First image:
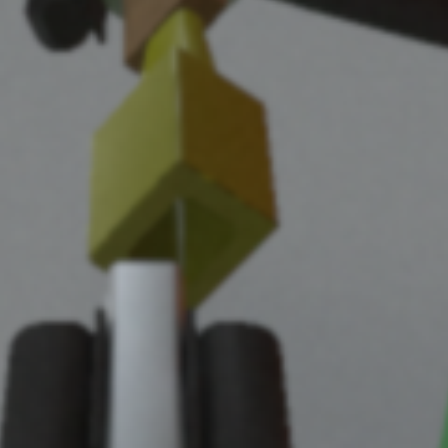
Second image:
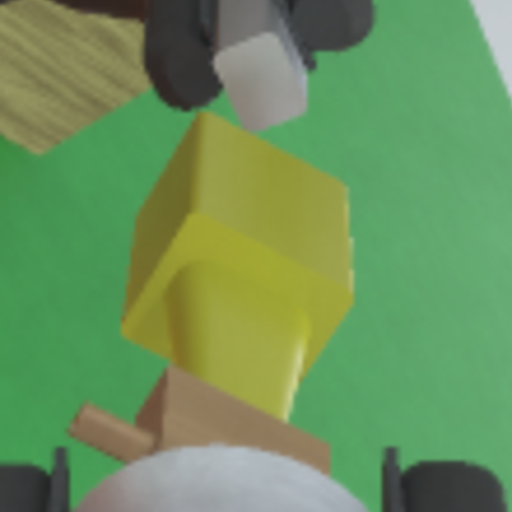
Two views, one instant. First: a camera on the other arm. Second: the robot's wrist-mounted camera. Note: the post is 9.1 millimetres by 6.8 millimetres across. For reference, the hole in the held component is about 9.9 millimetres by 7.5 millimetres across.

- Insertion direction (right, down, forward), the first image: [-0.01, 0.53, -0.85]
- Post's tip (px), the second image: (260,83)
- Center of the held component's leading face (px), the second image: (240,203)
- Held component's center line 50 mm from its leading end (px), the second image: (230,495)
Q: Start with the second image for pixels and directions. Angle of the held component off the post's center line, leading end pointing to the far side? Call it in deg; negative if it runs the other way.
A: 3
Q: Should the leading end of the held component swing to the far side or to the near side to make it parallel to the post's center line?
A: Near side
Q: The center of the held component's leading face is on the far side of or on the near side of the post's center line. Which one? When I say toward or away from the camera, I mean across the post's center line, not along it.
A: Far side
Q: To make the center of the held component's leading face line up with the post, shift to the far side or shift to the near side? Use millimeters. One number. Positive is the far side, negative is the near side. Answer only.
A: -4.8
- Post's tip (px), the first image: (145,305)
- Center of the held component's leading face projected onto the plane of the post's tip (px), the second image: (240,129)
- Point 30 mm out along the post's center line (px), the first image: (146,138)
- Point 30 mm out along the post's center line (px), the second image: (263,231)
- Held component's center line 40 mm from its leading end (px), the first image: (174,39)
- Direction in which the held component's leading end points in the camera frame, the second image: [0.03, -0.47, 0.88]
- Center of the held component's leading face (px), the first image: (182,243)
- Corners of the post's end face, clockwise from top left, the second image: (208,55), (274,29), (311,110), (246,136)
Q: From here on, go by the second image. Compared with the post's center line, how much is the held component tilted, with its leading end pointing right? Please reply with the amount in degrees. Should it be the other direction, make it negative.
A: 1
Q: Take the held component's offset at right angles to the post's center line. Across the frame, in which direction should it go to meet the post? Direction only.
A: right
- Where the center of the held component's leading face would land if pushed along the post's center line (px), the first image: (185,338)
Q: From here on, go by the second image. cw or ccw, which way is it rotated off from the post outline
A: ccw
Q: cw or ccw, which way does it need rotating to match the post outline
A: cw
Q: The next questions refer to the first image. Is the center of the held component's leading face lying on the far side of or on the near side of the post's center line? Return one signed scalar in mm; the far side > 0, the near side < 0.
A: 3.7
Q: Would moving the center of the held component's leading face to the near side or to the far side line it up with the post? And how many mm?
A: Near side, 3.7 mm
